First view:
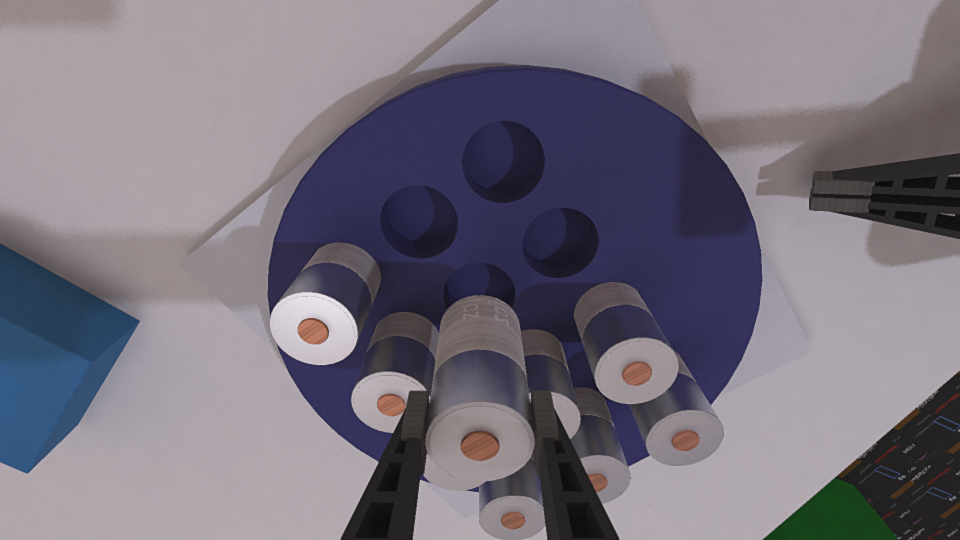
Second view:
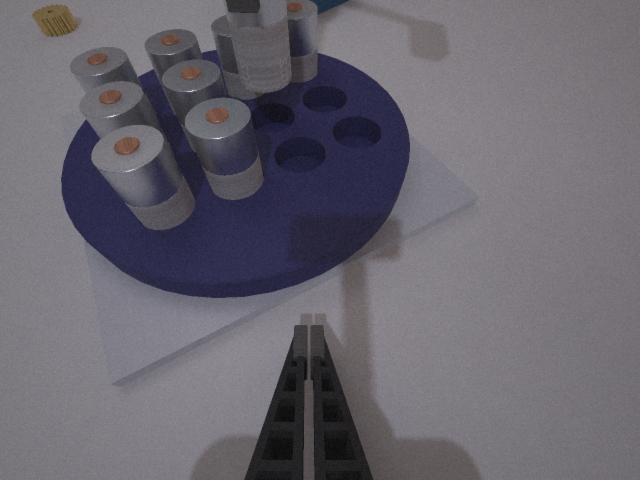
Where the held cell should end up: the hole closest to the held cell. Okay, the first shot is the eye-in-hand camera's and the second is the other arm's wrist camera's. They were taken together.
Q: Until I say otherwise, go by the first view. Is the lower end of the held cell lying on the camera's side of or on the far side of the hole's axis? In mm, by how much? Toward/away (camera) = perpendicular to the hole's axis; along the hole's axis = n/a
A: camera's side, 0.3 mm
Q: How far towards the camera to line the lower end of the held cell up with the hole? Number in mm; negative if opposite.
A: -0.3
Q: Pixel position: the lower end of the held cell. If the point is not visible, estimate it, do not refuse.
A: (479, 329)
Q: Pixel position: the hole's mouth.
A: (479, 295)
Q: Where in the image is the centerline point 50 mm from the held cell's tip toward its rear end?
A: (479, 417)
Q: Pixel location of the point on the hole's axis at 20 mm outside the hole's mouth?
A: (479, 318)
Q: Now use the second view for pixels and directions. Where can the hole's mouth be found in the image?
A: (271, 117)
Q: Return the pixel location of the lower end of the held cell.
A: (266, 78)
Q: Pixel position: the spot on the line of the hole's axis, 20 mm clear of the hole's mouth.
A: (267, 91)
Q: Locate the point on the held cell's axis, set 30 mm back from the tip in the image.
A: (258, 25)
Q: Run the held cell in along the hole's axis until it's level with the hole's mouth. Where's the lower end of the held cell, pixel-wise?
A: (271, 117)
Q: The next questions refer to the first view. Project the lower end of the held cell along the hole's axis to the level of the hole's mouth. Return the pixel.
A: (480, 294)
